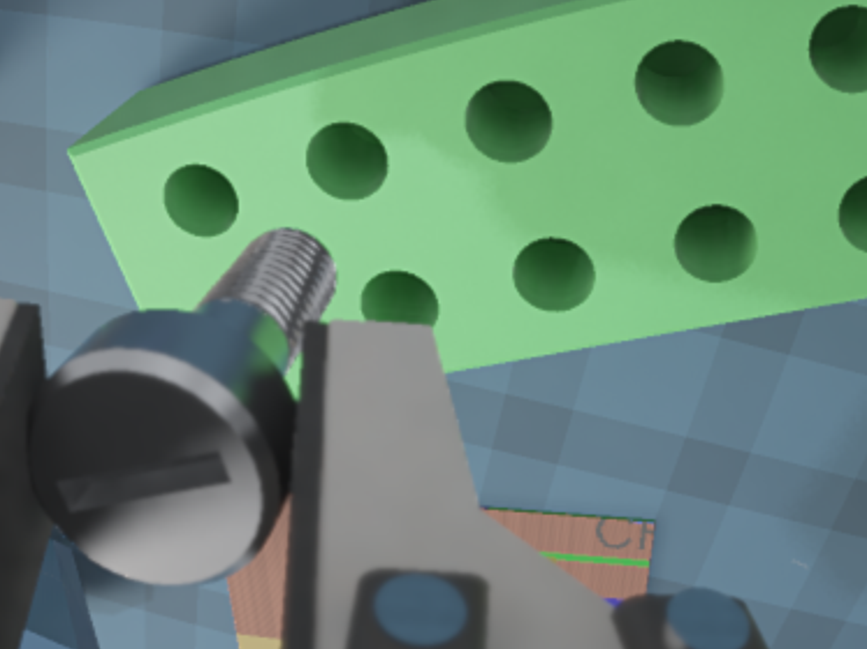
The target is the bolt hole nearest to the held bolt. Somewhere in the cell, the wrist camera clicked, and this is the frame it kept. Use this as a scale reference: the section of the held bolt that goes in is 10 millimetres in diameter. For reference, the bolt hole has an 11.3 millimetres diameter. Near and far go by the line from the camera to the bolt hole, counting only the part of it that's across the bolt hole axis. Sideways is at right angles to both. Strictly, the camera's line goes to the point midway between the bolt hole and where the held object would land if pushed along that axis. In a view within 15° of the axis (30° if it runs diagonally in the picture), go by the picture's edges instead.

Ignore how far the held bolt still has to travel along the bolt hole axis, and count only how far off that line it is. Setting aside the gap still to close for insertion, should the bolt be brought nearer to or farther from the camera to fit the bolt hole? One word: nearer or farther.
farther

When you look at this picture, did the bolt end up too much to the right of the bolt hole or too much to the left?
right

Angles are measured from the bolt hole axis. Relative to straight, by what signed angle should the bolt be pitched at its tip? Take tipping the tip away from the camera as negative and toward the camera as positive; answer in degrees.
+5°

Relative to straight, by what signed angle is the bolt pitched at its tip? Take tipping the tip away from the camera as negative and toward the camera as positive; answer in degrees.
-5°
